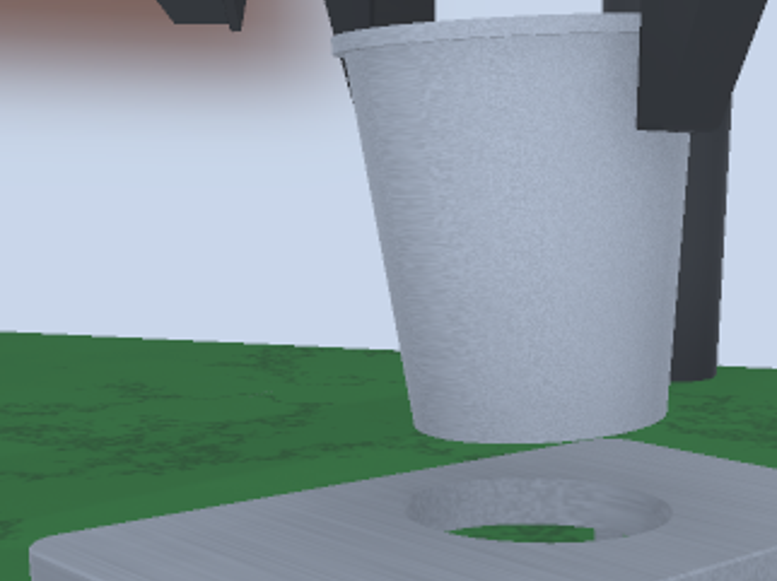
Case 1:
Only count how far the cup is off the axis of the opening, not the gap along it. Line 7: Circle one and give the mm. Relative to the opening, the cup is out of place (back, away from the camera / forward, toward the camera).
Back, away from the camera, 7 mm
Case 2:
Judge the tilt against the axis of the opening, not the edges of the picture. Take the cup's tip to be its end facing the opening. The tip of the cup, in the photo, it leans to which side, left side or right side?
right
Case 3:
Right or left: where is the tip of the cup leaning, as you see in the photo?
right
